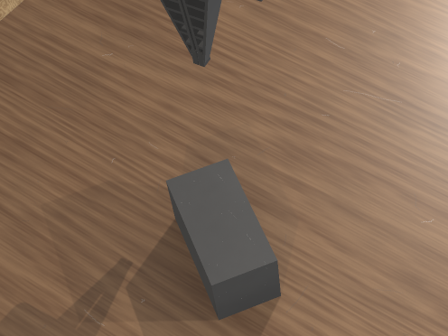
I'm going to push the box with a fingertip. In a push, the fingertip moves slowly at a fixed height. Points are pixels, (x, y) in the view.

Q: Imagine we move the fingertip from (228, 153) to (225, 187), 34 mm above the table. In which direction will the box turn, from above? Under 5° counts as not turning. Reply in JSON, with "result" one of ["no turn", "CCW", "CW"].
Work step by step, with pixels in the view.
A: In the view, it goes mostly down.
The center of mass is at (223, 238). Projected to the push's height, it's at (222, 232).
The push's line passes through the center of mass.
Pushing down, through the center of mass, slides it with almost no turn.
Answer: {"result": "no turn"}
